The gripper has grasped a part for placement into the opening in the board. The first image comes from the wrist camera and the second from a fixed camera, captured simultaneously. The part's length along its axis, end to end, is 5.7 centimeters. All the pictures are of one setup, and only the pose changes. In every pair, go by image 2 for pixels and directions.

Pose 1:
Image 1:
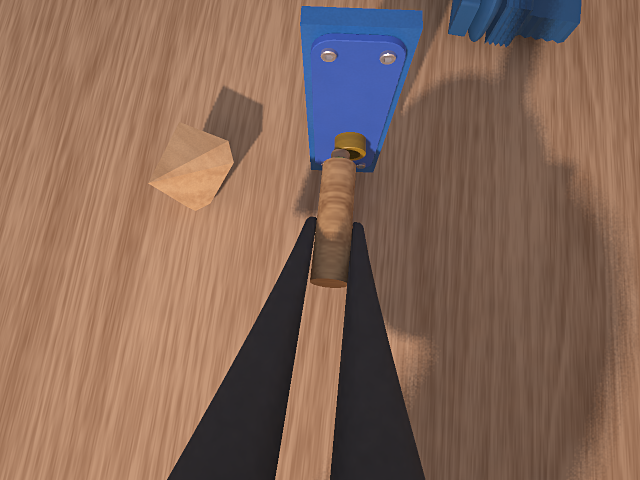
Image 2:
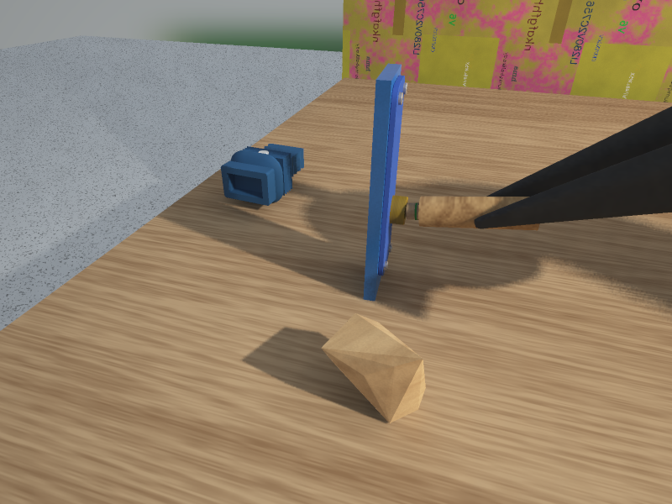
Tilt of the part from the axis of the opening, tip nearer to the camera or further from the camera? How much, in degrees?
further, 6°
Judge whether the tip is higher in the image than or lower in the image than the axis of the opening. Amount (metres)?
lower, 0.0001 m
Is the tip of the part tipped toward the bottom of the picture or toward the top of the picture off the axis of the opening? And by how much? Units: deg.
down, 6°
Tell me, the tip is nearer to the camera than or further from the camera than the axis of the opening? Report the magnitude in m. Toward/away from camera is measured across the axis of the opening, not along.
nearer, 0.0046 m
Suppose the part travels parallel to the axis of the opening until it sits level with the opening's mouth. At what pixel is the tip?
[405, 211]

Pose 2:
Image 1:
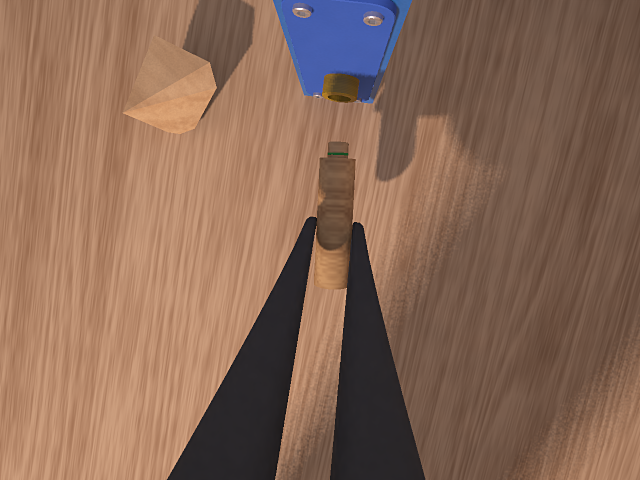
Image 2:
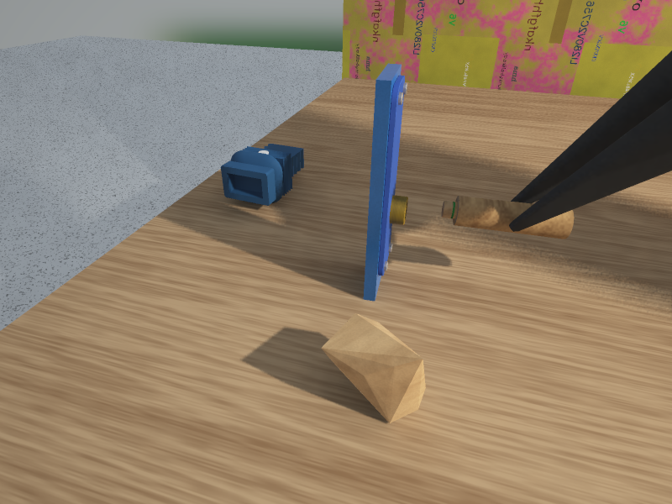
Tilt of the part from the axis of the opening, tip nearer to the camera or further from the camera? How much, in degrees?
nearer, 5°
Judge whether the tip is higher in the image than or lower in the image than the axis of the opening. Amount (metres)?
higher, 0.0029 m
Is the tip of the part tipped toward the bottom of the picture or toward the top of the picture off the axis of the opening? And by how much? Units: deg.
0°
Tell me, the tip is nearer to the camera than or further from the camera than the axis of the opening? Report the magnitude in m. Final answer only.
further, 0.0008 m
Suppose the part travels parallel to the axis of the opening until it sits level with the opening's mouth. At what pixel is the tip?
[407, 204]

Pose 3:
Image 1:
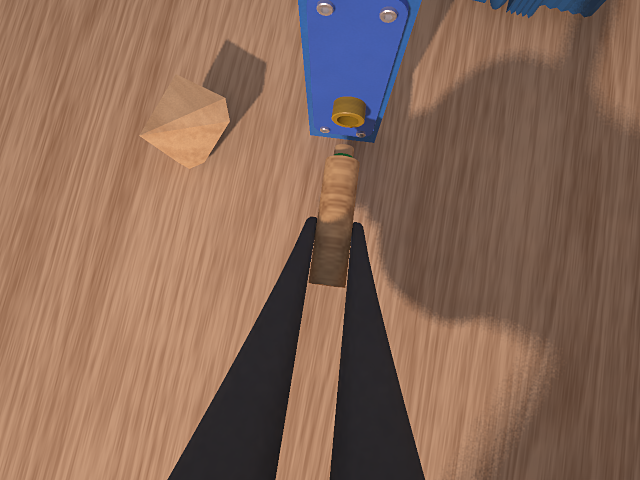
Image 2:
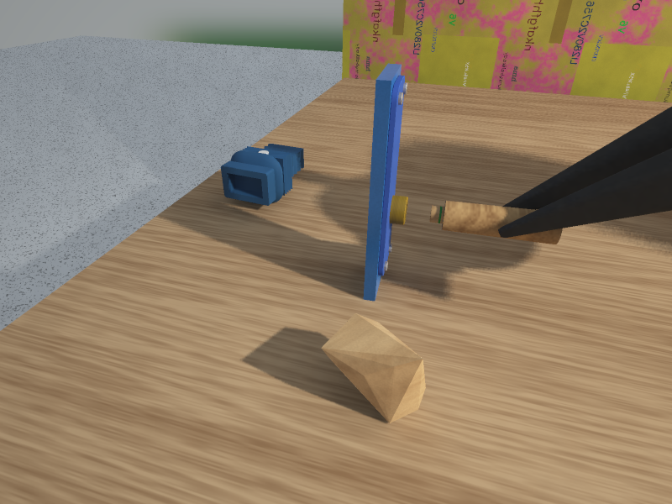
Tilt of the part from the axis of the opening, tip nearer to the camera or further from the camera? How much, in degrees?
0°
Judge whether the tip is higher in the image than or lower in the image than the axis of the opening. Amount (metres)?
0.0000 m
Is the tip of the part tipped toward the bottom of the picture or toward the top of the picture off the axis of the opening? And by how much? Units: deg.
0°
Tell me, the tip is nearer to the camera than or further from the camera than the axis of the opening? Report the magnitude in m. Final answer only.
0.0000 m
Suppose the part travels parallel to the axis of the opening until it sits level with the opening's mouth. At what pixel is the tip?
[406, 210]

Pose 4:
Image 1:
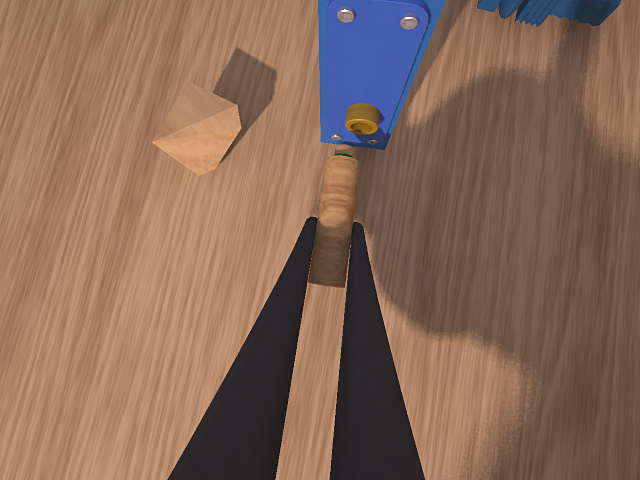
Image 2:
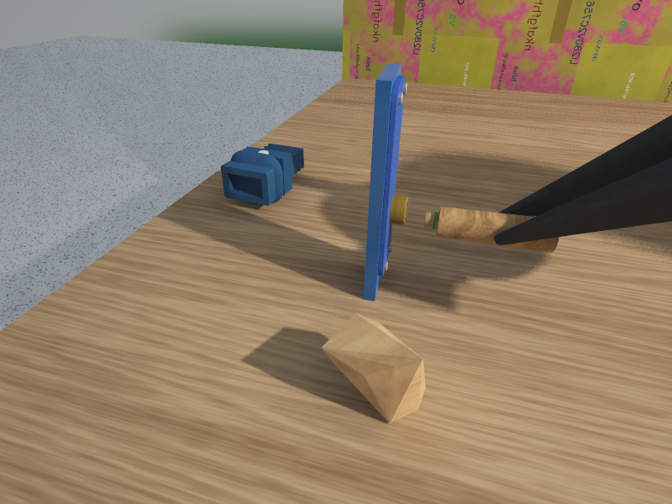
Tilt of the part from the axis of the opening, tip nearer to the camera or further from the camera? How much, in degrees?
0°
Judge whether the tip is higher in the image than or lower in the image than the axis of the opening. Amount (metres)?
lower, 0.0031 m
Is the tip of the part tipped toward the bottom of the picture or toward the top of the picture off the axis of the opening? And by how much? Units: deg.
0°
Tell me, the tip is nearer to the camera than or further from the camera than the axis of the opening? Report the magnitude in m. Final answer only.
nearer, 0.0048 m
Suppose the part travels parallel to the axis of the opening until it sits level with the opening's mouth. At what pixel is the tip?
[404, 217]

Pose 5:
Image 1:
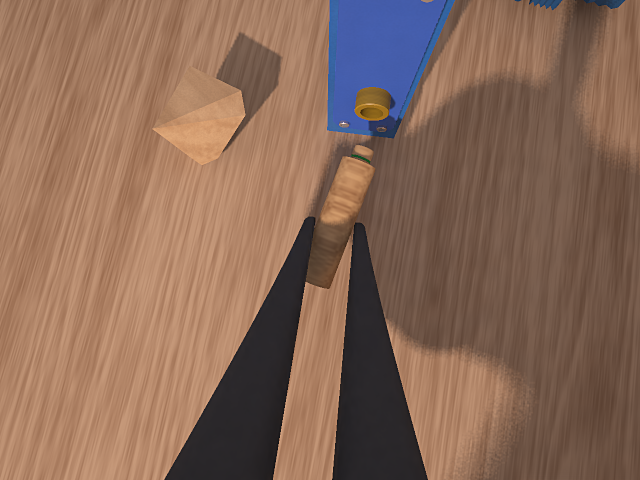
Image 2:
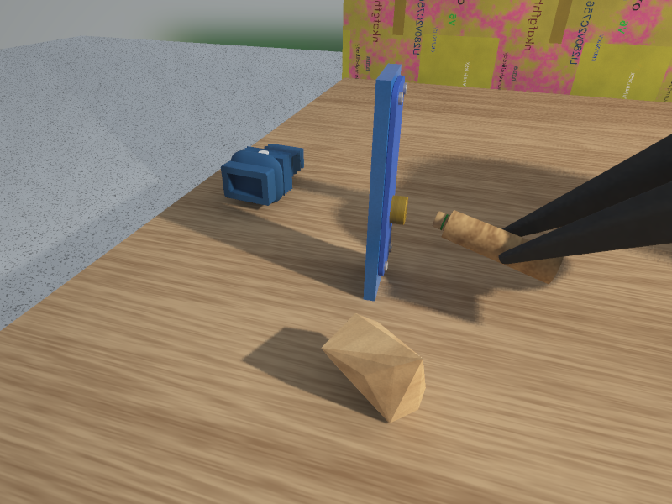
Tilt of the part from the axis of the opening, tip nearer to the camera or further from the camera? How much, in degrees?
further, 8°
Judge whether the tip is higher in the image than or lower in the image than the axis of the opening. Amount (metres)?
lower, 0.0020 m
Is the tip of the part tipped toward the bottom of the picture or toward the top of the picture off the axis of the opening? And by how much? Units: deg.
up, 16°
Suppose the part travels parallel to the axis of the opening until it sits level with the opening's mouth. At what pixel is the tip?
[405, 215]

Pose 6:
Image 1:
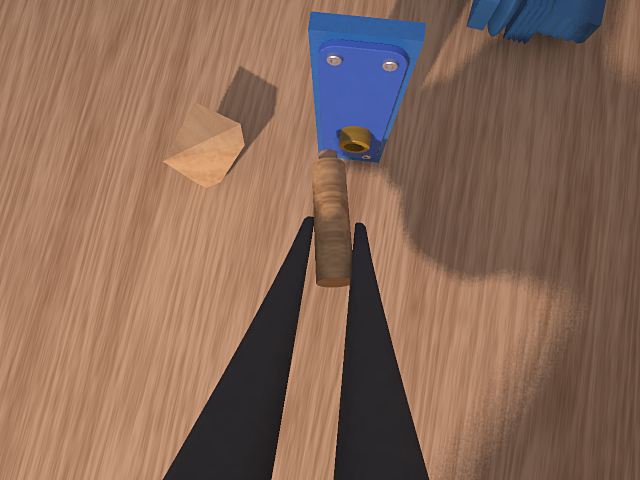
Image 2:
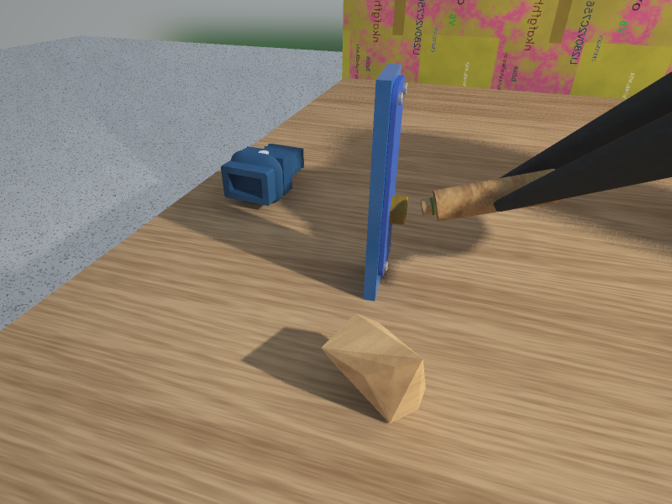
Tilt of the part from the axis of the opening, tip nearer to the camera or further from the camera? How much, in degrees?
nearer, 3°
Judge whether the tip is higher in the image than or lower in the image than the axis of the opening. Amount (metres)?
higher, 0.0021 m
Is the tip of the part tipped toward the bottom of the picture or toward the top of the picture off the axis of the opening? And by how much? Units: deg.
down, 16°
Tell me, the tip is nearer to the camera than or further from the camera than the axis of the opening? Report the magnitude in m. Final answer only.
nearer, 0.0133 m
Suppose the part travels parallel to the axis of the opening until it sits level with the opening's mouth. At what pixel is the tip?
[405, 206]
